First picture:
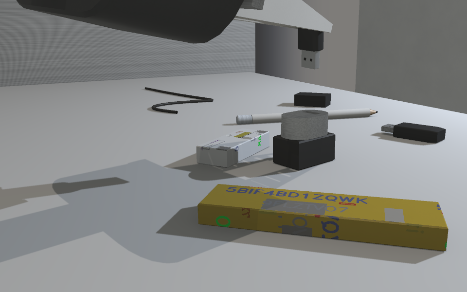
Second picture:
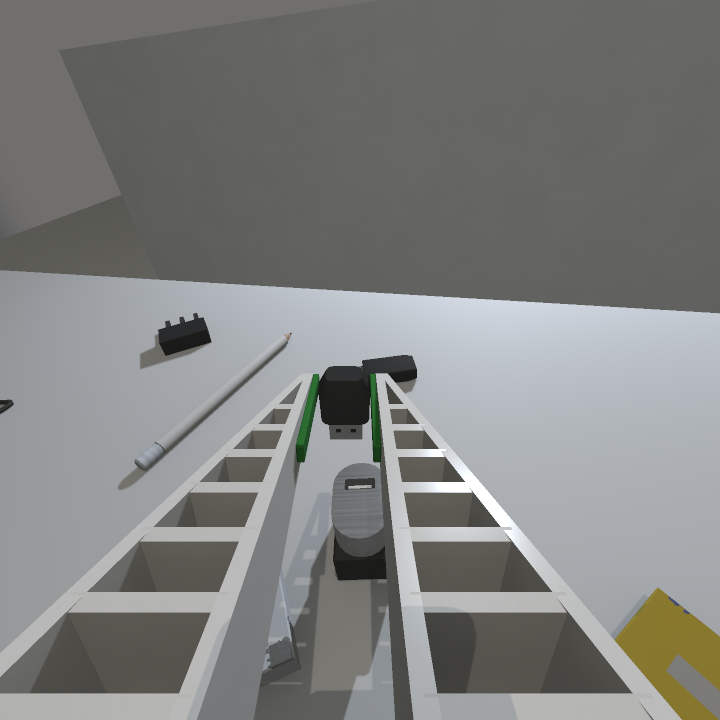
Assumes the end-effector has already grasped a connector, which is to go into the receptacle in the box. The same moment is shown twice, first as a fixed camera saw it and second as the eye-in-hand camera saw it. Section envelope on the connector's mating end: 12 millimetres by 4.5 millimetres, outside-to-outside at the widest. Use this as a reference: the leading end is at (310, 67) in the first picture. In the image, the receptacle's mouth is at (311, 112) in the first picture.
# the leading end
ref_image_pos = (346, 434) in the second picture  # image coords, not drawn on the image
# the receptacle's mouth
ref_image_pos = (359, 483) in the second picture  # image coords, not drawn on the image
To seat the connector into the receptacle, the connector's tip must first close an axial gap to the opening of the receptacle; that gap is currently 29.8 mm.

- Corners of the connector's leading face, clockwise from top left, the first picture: (301, 66), (305, 65), (319, 68), (314, 69)
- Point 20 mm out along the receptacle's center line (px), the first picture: (312, 82)
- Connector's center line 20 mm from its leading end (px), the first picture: (310, 36)
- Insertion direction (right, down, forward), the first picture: [0.02, 0.97, 0.25]
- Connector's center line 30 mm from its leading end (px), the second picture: (344, 379)
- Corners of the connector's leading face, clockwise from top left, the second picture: (330, 430), (362, 430), (362, 439), (330, 439)
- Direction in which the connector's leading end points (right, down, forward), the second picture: [0.00, 0.72, 0.69]
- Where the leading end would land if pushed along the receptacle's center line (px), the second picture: (353, 482)
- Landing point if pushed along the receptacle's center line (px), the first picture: (309, 112)
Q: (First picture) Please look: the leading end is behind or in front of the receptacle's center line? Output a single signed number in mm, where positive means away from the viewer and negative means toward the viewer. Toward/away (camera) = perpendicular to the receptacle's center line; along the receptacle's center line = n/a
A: 2
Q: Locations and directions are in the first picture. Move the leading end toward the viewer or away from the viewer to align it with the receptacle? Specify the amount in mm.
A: Toward, 2 mm
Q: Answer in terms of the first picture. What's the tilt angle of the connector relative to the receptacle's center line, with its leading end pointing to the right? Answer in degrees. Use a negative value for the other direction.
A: 1
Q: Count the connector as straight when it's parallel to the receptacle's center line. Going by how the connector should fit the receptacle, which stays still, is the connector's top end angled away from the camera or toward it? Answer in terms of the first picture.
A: The top end is angled 8 degrees toward the camera.
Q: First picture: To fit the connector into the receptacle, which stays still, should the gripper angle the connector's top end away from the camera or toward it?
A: Angle the top end 8 degrees away from the camera.
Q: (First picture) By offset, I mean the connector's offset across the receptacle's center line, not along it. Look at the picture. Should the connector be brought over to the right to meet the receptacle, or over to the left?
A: right
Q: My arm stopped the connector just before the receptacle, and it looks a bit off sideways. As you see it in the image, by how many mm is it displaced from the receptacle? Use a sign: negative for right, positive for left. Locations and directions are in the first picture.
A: +1 mm
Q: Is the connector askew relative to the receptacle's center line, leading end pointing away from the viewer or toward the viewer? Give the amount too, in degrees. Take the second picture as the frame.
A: Away, 7°
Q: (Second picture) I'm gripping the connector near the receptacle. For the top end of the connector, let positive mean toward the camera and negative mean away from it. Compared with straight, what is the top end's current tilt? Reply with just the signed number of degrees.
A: 7
